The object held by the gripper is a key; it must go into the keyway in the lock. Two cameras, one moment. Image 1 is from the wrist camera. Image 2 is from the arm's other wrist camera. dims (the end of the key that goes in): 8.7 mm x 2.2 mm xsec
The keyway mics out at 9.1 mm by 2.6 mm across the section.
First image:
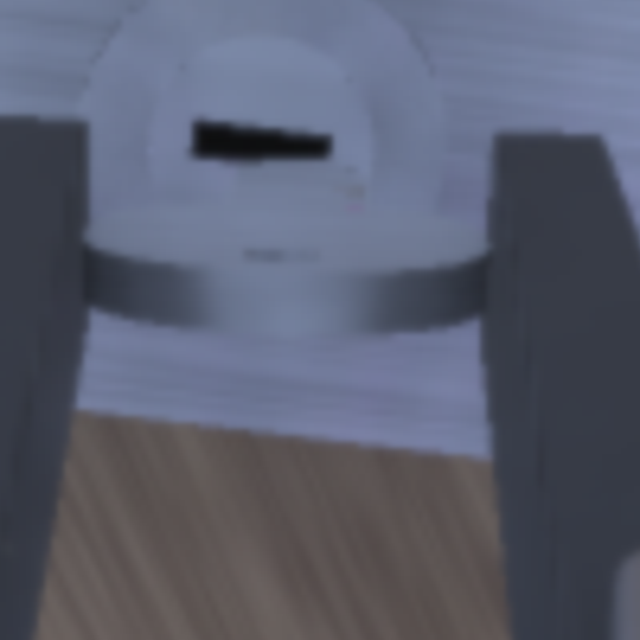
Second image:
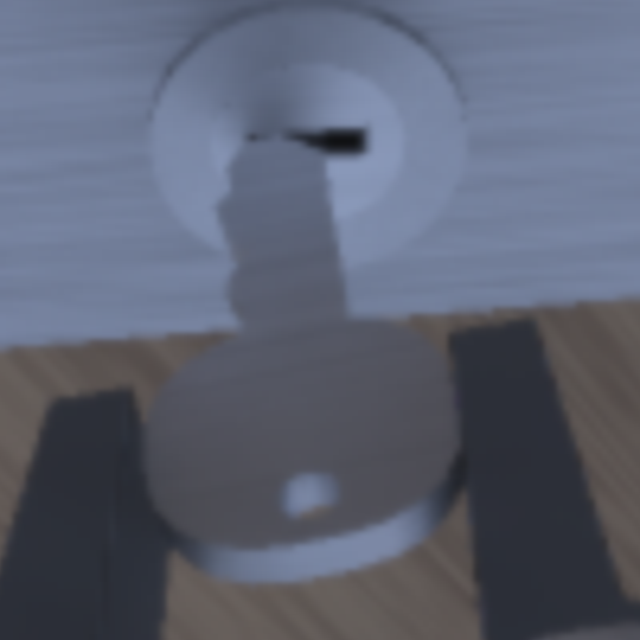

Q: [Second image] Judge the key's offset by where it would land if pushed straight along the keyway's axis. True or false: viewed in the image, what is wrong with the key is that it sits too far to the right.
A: False
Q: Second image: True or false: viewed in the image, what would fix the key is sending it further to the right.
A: True
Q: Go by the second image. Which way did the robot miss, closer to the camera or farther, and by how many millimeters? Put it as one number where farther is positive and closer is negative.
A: -1 mm
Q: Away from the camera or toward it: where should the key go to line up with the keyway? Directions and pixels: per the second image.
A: Away from it
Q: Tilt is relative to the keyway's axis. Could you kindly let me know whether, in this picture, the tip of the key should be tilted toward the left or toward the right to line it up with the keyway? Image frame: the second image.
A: The tip should be tilted toward the right.
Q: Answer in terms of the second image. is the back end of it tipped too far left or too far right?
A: right
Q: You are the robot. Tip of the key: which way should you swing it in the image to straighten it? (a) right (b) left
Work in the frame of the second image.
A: a
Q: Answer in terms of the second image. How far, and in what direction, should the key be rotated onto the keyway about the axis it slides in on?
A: 5.8 degrees clockwise
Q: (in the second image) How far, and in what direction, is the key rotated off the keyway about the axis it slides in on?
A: 5.8 degrees counterclockwise
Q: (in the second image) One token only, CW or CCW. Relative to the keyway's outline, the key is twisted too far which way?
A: CCW
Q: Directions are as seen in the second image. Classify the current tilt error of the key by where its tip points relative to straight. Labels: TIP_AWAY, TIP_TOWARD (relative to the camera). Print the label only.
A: TIP_TOWARD
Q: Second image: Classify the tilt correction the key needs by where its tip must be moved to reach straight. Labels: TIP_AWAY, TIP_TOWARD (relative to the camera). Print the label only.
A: TIP_AWAY
